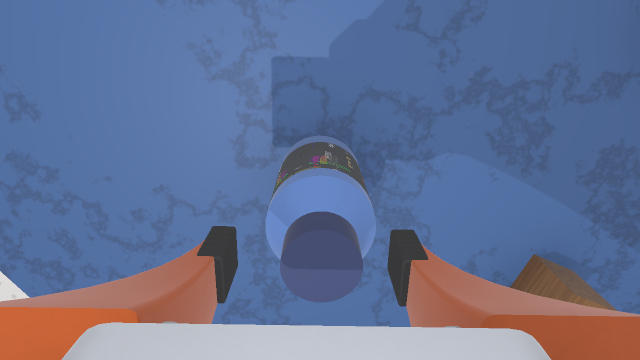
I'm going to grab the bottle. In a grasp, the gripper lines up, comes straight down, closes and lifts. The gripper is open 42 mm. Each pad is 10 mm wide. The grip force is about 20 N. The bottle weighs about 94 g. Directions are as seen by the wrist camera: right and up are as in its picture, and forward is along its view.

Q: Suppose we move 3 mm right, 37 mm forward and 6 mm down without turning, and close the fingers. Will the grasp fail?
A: No

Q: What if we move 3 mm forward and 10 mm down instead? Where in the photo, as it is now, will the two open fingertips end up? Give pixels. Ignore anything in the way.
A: (239, 279) and (386, 282)

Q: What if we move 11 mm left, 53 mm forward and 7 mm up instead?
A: (237, 208) and (339, 210)
